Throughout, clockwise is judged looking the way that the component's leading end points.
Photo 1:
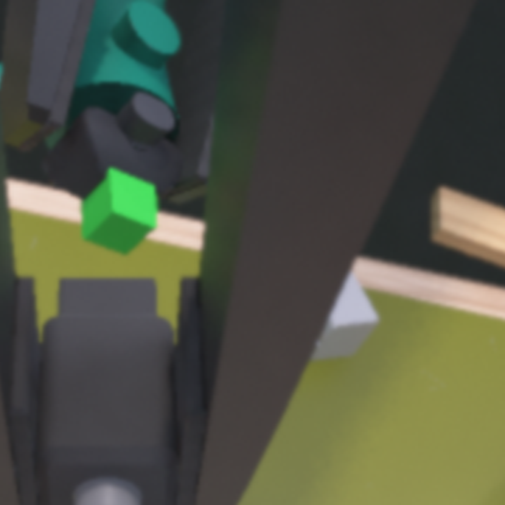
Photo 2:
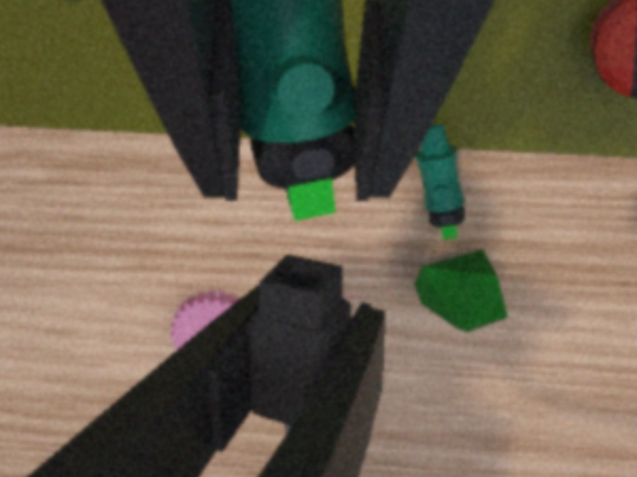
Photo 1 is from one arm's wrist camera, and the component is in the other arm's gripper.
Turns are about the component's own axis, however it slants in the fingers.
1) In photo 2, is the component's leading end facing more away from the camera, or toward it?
away

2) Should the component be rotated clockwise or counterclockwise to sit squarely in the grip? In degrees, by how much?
10 degrees clockwise
